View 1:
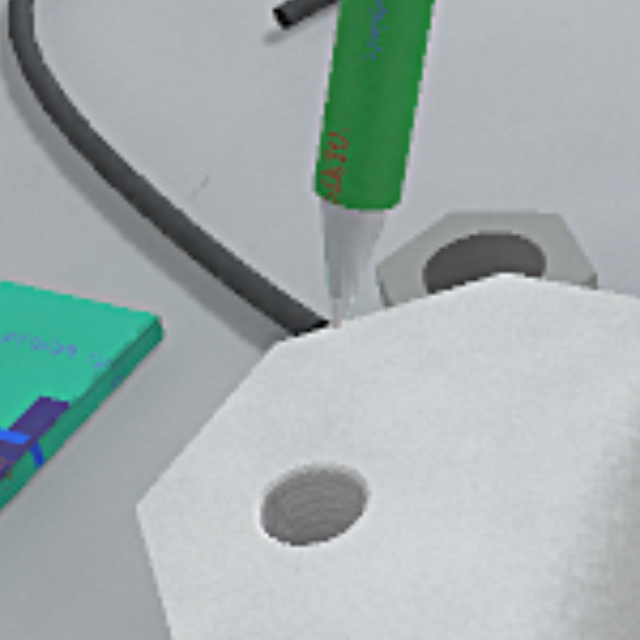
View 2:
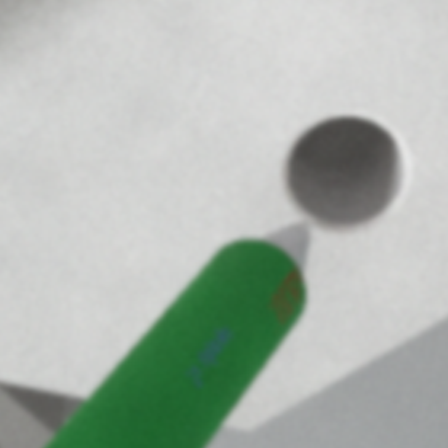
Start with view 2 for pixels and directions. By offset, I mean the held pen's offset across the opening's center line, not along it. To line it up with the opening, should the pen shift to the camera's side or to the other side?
the other side

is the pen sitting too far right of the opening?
no

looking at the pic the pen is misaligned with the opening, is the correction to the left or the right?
to the right

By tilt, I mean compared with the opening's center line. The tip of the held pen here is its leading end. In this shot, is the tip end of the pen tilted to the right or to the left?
It's tilted to the right.

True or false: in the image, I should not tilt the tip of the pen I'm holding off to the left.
False
